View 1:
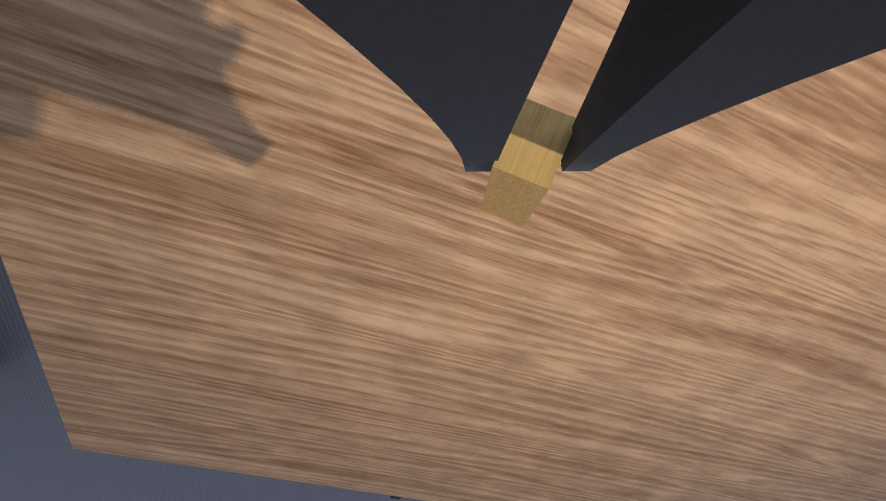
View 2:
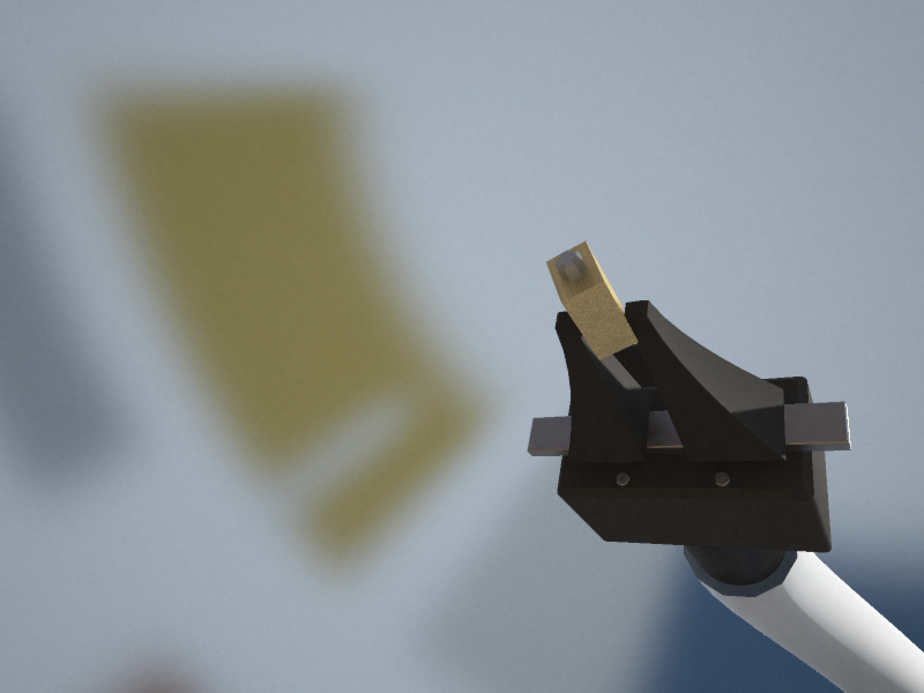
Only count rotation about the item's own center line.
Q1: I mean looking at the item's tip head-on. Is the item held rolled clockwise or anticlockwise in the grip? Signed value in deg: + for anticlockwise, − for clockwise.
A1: 24
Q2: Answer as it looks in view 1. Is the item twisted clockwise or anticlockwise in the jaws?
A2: Clockwise
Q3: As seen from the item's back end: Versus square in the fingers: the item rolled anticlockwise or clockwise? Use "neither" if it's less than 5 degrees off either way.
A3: Clockwise
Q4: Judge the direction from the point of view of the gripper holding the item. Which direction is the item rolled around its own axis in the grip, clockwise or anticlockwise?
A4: Clockwise
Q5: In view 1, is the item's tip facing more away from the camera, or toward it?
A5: Away
